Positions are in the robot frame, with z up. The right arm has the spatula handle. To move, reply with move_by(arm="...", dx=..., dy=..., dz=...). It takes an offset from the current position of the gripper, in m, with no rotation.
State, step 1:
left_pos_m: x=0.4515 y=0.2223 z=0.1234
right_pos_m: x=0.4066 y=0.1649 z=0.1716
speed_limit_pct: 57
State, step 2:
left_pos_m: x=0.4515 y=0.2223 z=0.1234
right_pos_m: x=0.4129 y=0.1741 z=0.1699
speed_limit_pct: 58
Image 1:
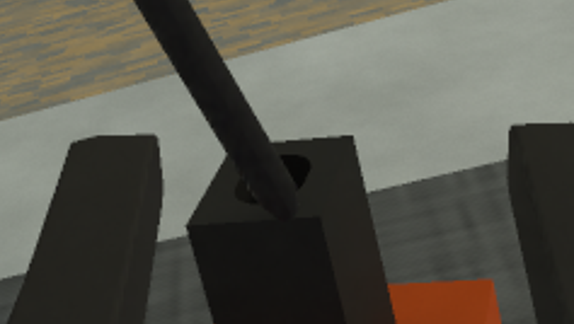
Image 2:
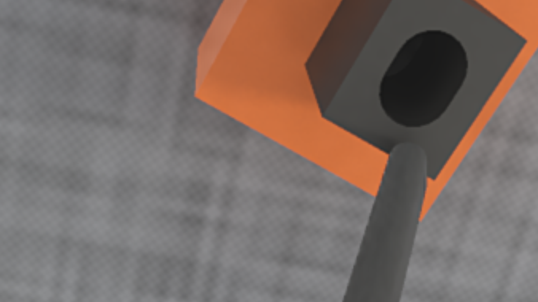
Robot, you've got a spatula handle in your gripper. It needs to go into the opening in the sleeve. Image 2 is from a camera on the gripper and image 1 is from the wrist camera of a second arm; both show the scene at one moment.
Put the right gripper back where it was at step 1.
move_by(arm="right", dx=-0.0063, dy=-0.0092, dz=0.0017)
